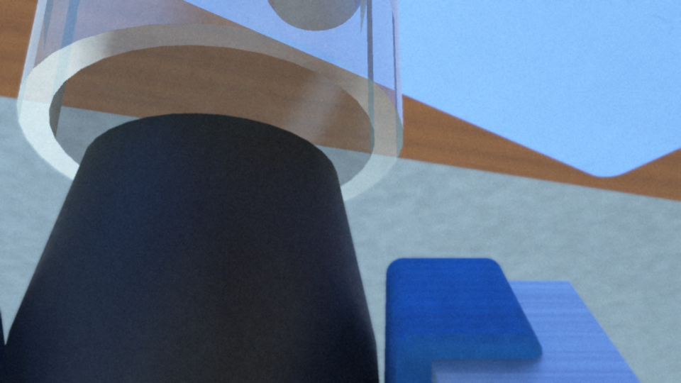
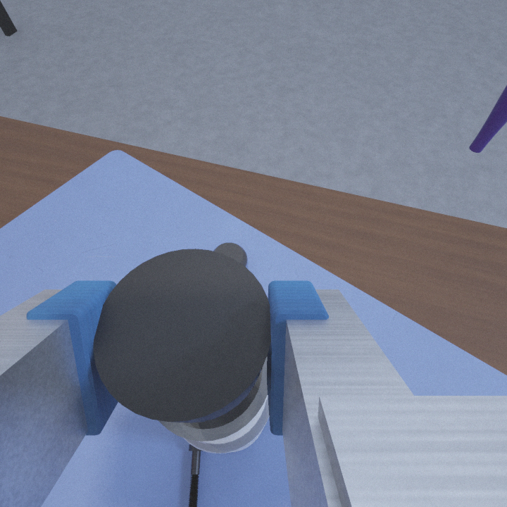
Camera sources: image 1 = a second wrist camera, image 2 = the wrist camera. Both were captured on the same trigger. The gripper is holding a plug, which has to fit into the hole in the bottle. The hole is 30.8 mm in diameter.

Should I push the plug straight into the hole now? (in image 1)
Yes. It's lined up and straight, so guide it straight in.
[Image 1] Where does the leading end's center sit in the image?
[212, 179]
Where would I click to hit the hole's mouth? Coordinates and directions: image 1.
[215, 141]
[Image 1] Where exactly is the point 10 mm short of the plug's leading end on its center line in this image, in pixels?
[204, 279]
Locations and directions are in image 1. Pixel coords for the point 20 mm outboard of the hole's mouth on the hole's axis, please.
[199, 343]
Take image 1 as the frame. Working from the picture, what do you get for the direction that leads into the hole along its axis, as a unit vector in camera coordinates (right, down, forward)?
[0.00, -0.90, 0.44]
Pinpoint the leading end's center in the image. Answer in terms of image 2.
[206, 364]
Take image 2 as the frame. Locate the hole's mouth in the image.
[208, 367]
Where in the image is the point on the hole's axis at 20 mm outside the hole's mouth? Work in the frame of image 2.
[198, 348]
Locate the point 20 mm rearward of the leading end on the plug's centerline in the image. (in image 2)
[195, 342]
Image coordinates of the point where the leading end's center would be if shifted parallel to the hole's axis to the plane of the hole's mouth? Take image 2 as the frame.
[208, 367]
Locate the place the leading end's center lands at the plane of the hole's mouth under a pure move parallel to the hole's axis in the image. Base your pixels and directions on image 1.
[215, 141]
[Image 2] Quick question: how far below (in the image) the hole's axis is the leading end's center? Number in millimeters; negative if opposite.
0.0
